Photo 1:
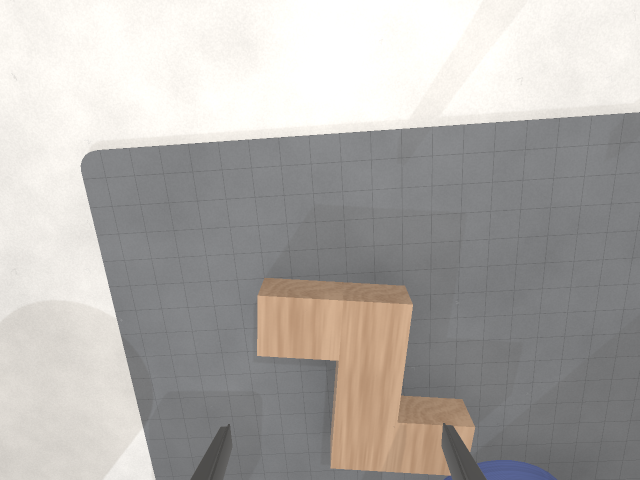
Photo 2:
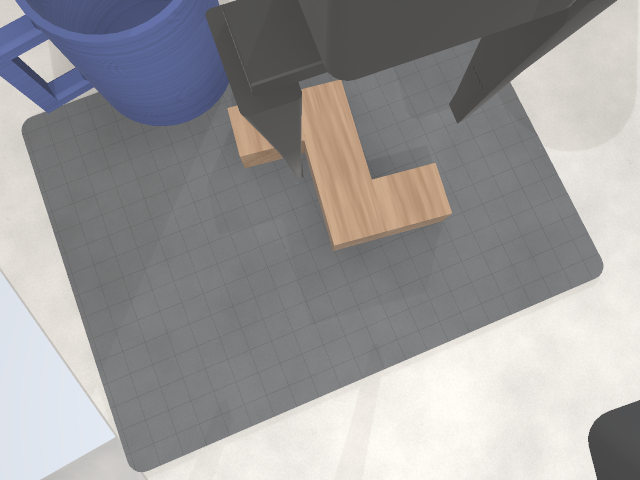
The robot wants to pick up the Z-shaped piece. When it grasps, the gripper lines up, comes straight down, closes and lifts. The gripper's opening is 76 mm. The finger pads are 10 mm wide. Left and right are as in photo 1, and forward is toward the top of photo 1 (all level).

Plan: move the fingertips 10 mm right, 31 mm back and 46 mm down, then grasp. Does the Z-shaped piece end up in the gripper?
No

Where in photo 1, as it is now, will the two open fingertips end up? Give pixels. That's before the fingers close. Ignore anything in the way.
(278, 417) and (433, 416)

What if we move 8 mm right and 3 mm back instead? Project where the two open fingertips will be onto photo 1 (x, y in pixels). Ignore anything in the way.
(253, 442) and (463, 441)

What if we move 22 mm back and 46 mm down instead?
(255, 401) and (413, 400)

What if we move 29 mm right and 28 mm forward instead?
(310, 369) and (536, 367)

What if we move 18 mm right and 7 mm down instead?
(282, 422) and (484, 421)

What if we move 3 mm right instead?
(239, 435) and (450, 434)
